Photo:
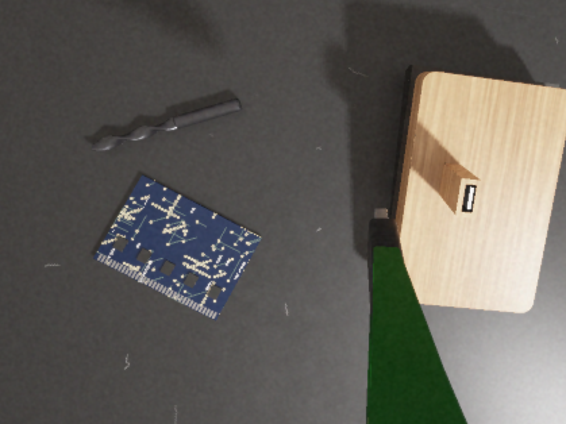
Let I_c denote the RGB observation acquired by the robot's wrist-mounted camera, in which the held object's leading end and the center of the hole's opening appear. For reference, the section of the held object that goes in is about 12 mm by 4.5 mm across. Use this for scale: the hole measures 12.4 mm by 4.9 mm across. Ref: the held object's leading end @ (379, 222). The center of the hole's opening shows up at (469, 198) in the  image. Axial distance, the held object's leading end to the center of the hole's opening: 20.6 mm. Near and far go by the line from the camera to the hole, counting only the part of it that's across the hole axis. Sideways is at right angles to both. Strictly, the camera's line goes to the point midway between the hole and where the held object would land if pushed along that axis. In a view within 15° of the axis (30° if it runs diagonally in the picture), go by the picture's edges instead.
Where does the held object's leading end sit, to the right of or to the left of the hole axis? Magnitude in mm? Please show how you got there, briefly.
Tip at (379, 222), hole at (469, 198)
Gap along the axis ≈ 20.6 mm
Pushed straight in, it lands at (375, 207)
Its miss has a component of 83.7 px left
Scale that way ≈ 2.36 px/mm
Offset = 83.7 / 2.36 = 35.5 mm
Final answer: 35.5 mm left
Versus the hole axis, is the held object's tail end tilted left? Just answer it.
yes
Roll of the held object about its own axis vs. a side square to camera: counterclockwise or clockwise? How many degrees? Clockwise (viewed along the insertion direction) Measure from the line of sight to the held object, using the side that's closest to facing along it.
10° clockwise
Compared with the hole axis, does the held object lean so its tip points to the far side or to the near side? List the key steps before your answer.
Tip at (379, 222)
10 mm back along its center line: (381, 236)
If it were straight, that would be at (381, 231)
The difference has a component of 3.4 px to the far side
At about 2.69 px/mm, that's 3.4 / 2.69 = 1.3 mm
Its tail end leans asin(1.3 / 10) = 7° that way, so its tip points to the near side
Final answer: near side
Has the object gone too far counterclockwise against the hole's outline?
Yes
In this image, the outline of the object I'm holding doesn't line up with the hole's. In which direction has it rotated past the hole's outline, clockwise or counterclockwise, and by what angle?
Counterclockwise, 5°.
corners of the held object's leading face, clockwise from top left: (374, 208), (386, 208), (384, 237), (372, 236)
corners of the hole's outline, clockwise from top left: (465, 183), (476, 185), (472, 213), (461, 211)
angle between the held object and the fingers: 0°
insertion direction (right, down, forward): [-0.07, -0.15, 0.99]
